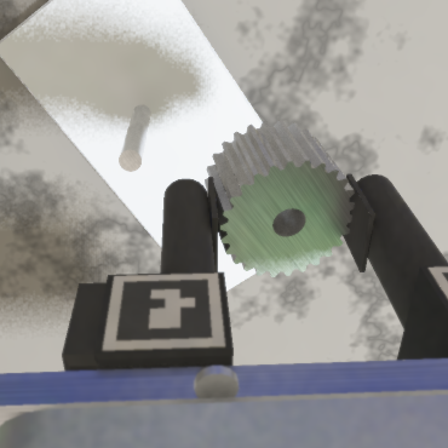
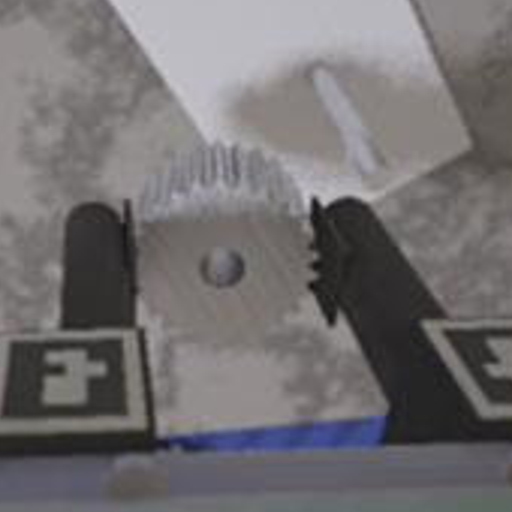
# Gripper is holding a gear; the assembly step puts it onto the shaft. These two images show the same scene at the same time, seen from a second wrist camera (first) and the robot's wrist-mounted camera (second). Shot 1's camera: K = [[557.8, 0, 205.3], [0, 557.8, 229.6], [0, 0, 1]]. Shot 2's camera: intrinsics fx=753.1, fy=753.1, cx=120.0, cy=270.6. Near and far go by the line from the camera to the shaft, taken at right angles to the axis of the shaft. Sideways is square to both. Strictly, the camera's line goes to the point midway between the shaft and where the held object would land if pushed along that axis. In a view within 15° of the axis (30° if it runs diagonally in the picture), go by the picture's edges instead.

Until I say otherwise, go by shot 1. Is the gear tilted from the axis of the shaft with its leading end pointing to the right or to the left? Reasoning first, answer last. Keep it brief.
Leading end at (265, 178)
10 mm back along its center line: (278, 201)
If it were straight, that would be at (272, 194)
The difference has a component of 5.8 px to the right
At about 4.72 px/mm, that's 5.8 / 4.72 = 1.2 mm
Its rear end leans asin(1.2 / 10) = 7° that way, so its leading end points to the left
Final answer: left
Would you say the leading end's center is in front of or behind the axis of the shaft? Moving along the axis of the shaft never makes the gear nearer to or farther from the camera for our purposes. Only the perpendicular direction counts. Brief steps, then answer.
Shot 1: leading end at (265, 178), shaft at (130, 160)
Shot 2: leading end at (219, 219), shaft at (378, 179)
Let g be the gap along the axis, d the offset away from shot 1's camera, and s the offset to the right in shot 1
s ≈ 31.5 mm
In shot 1 it looks -4.0 mm out along the axis: 0.33 g + 0.89 d - 0.32 s = -4.0
In shot 2 it looks -7.4 mm out along the axis: 0.61 g - 0.67 d - 0.43 s = -7.4
Solving: g = 12.5 mm, d = 2.2 mm
Final answer: behind
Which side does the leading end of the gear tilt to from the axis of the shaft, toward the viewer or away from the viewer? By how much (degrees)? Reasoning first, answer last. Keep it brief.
Leading end at (265, 178)
10 mm back along its center line: (278, 201)
If it were straight, that would be at (272, 194)
The difference has a component of 7.9 px away from the viewer
At about 4.36 px/mm, that's 7.9 / 4.36 = 1.8 mm
Its rear end leans asin(1.8 / 10) = 10° that way, so its leading end points toward the viewer
Final answer: toward, 10°
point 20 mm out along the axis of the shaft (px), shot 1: (122, 191)
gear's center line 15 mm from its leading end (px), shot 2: (221, 259)
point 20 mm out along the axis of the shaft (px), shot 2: (416, 244)
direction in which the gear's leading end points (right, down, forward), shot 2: [0.09, -0.47, 0.88]
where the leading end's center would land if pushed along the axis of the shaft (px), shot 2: (209, 180)
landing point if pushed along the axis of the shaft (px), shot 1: (258, 160)
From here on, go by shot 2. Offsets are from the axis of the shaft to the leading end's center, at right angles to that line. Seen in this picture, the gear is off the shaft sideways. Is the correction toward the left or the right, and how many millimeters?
Toward the right, 27.9 mm
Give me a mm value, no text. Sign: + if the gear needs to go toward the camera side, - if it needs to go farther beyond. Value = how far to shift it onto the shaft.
-14.9
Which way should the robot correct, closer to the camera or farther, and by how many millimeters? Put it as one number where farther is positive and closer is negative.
+14.9 mm
